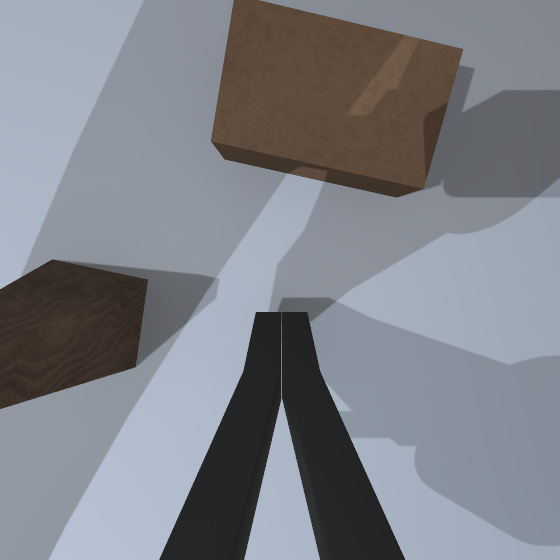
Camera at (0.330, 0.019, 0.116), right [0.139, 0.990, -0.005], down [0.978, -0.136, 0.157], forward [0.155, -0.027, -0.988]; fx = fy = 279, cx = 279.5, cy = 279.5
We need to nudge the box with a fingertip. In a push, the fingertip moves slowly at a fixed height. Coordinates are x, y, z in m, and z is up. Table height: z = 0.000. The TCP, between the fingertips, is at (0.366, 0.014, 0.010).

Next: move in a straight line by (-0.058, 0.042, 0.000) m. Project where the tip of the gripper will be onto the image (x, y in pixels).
(375, 158)

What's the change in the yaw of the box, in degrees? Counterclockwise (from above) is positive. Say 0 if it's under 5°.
22

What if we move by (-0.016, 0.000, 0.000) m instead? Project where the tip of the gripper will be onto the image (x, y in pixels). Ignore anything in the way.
(275, 287)
